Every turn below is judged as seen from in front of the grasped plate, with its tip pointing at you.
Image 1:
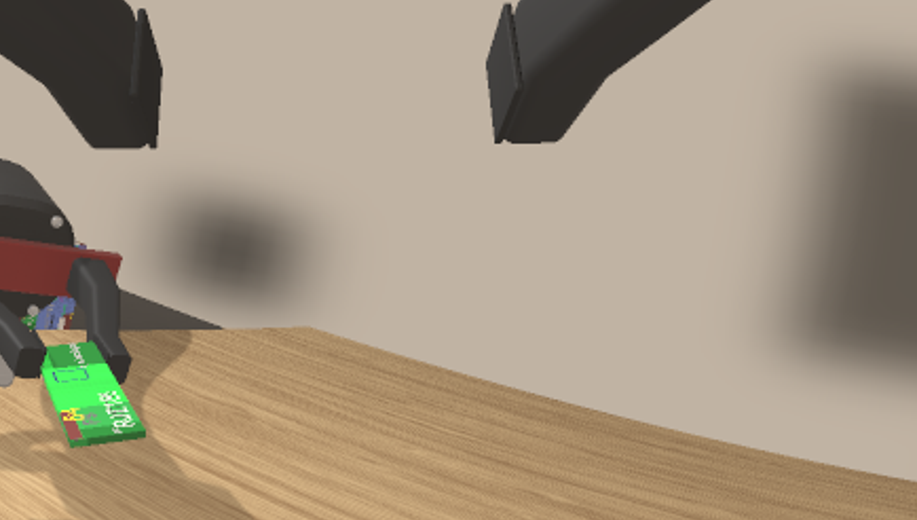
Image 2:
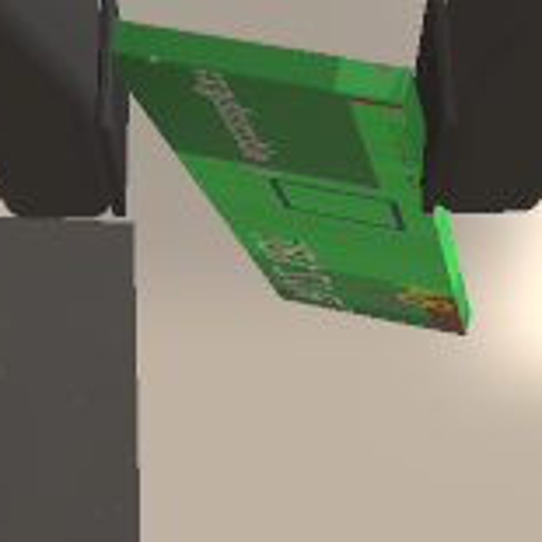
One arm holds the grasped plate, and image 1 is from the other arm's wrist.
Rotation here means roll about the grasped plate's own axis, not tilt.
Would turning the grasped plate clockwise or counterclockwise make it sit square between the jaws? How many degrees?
clockwise, 15 deg
